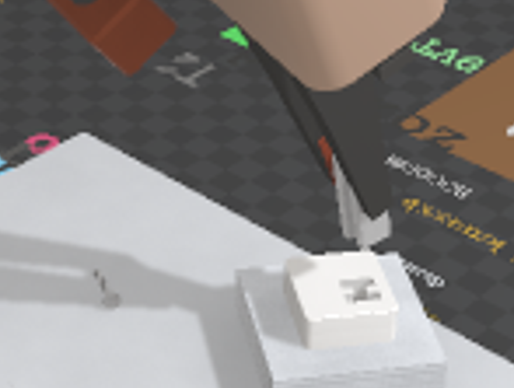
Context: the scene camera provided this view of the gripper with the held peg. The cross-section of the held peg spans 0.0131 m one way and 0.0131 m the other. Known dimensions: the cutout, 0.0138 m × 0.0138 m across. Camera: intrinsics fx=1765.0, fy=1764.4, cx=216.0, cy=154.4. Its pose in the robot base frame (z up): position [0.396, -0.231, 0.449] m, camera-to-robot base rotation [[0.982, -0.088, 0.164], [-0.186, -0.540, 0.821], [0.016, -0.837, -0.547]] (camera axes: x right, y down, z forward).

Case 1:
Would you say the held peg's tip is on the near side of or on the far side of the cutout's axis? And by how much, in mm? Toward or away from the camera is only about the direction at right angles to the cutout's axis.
Unclear from this view: somewhere between 4 mm to the near side and 6 mm to the far side. A closer look or another angle would help.

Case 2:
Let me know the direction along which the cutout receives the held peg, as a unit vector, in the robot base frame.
[0.00, 0.00, -1.00]

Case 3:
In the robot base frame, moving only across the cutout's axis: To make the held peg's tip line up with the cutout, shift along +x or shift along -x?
-x

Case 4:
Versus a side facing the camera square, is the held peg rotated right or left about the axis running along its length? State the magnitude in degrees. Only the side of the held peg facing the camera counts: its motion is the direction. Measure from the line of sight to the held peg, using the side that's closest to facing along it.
Unclear from this view: probably between 21 deg right and 61 deg right. A closer look or another angle would help.

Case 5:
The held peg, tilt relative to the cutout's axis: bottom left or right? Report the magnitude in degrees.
Can't tell exactly from this view: somewhere between 4 deg left and 27 deg right. I'd look again from closer, or from another side.

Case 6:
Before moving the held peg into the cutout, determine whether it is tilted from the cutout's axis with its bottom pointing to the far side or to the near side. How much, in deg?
Unclear from this view: somewhere between 6 deg to the near side and 24 deg to the far side. A closer look or another angle would help.

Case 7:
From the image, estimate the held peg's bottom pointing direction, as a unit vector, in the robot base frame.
[0.16, -0.07, -0.99]

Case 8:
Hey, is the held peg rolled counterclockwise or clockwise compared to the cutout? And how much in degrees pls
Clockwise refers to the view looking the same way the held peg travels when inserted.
Unclear from this view: somewhere between 4 deg counterclockwise and 44 deg counterclockwise. A closer look or another angle would help.

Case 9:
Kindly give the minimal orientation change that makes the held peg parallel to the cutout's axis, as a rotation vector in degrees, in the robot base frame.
[4, 9, 0]

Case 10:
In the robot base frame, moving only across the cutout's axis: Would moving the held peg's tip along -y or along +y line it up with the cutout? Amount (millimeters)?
3 mm -y
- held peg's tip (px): x=367, y=236
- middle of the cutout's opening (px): x=359, y=289
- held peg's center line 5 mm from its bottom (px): x=365, y=225
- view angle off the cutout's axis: 53 deg
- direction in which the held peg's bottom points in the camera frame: [0.15, 0.85, 0.51]
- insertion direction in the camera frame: [-0.02, 0.84, 0.55]
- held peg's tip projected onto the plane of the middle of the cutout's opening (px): x=363, y=284
